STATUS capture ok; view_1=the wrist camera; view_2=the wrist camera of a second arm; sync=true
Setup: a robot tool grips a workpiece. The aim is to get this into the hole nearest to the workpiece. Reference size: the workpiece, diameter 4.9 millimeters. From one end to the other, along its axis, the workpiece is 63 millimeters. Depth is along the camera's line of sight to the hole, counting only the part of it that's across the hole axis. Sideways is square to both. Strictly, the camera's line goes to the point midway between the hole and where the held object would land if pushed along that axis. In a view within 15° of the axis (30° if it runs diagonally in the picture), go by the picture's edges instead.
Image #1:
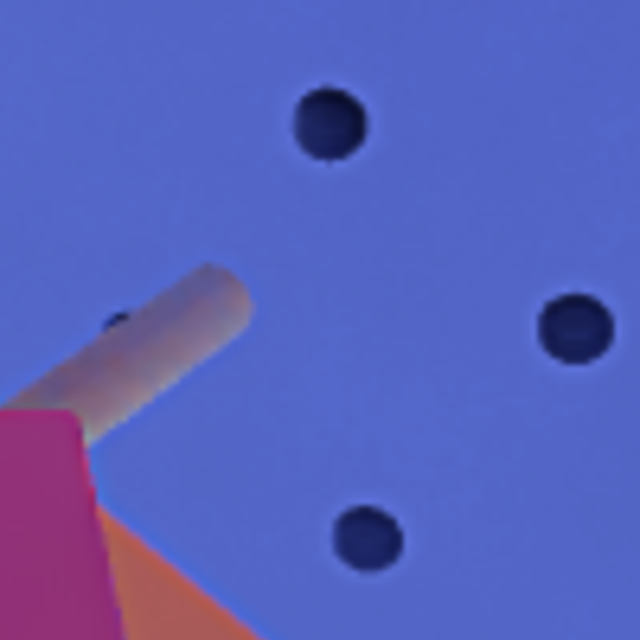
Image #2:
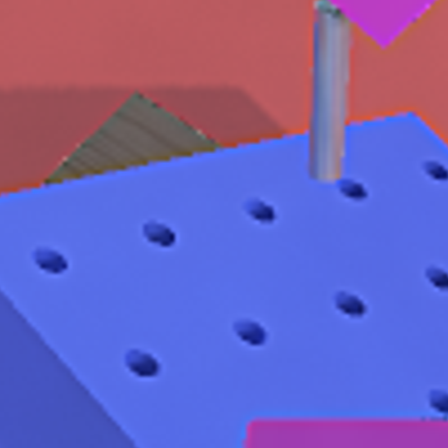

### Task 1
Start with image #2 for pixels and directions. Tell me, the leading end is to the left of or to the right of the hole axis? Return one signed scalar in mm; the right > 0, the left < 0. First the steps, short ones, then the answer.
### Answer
Leading end at (325, 174), hole at (250, 332)
Gap along the axis ≈ 30.8 mm
Pushed straight in, it lands at (239, 333)
Its miss has a component of 9.1 px to the left
Scale that way ≈ 6.83 px/mm
Offset = 9.1 / 6.83 = 1.3 mm
=> -1.3

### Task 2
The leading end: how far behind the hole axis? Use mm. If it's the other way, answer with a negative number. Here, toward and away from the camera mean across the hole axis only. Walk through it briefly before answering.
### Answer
Image #2: leading end at (325, 174), hole at (250, 332)
Image #1: leading end at (221, 297), hole at (329, 124)
Let g be the gap along the axis, d the offset away from image #2's camera, and s the offset to the right in image #2
s ≈ -1.3 mm
In image #2 it looks 24.2 mm out along the axis: 0.82 g + 0.58 d = 24.2
In image #1 it looks 12.2 mm out along the axis: 0.33 g - 0.9 d - 0.29 s = 12.2
Solving: g = 30.8 mm, d = -1.8 mm
=> -1.8

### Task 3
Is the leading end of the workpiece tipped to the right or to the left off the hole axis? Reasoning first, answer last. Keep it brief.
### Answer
Leading end at (325, 174)
20 mm back along its center line: (331, 54)
If it were straight, that would be at (386, 61)
The difference has a component of 51.3 px to the left
At about 7.5 px/mm, that's 51.3 / 7.5 = 6.8 mm
Its back end leans asin(6.8 / 20) = 20° that way, so its leading end points to the right
=> Right

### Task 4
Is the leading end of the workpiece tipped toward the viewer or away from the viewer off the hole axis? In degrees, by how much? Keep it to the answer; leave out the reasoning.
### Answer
Away, 8°
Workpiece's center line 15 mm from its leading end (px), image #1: (84, 397)
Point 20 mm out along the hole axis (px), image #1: (278, 218)
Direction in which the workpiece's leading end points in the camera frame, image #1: [0.62, -0.45, 0.64]
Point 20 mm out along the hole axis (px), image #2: (305, 230)
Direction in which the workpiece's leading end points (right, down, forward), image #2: [-0.04, 0.70, 0.72]
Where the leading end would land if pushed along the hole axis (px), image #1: (306, 144)
